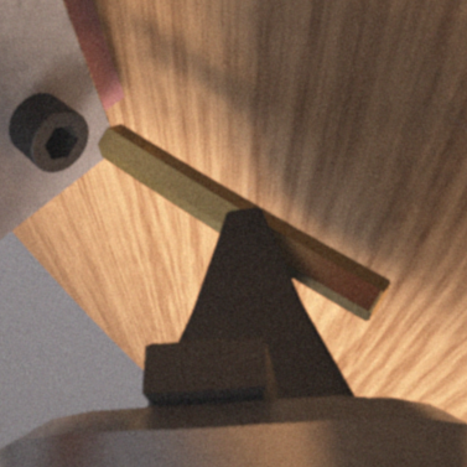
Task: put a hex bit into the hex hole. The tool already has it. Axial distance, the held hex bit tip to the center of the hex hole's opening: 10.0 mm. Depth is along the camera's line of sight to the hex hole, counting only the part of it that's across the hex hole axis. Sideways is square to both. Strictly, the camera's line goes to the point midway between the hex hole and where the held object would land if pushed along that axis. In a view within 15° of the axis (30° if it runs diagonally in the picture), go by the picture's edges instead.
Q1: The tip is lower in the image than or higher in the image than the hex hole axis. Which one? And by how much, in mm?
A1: Higher, 7.4 mm
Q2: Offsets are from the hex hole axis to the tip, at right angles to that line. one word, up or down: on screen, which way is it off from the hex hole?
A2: up
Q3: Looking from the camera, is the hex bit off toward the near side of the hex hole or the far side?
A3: Far side
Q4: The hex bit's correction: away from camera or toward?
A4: Toward the camera.
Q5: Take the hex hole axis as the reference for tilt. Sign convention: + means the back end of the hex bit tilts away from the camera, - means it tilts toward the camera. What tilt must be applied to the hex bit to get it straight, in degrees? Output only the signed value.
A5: -9
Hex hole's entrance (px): (61, 142)
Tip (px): (110, 139)
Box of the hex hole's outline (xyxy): [45, 125, 77, 159]
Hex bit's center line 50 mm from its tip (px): (292, 251)
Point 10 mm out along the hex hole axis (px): (85, 161)
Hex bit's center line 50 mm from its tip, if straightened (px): (276, 250)
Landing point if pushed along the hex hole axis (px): (85, 122)
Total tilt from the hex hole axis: 9°
